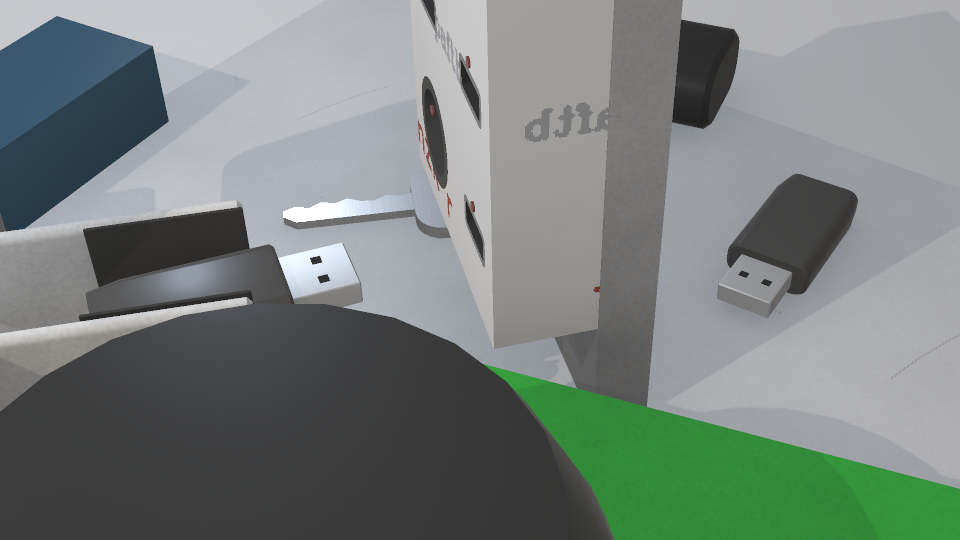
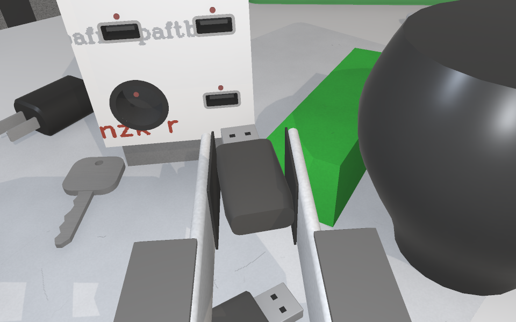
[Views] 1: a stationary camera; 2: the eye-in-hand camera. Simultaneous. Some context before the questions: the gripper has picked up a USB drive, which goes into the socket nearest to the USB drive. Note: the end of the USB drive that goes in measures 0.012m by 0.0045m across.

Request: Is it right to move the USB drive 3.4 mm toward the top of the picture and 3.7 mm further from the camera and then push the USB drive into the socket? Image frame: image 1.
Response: No. Tilt the USB drive's tail end 3.6° toward the top of the picture and 4.1° further from the camera, pivoting on its tip. Then make that move, and push it straight in.
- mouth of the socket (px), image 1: [474, 230]
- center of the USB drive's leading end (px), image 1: [353, 271]
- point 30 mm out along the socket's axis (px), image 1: [309, 259]
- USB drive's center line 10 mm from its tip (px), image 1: [297, 285]
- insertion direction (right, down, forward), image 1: [0.97, -0.18, 0.17]
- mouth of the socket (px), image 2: [222, 99]
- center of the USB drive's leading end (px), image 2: [238, 131]
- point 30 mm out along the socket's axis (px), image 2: [224, 142]
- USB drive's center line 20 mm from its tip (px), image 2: [247, 165]
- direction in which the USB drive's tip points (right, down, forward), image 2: [-0.19, -0.60, 0.78]
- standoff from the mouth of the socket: 23.1 mm
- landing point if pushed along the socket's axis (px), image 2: [234, 99]
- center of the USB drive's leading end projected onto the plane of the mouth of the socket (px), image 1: [481, 248]
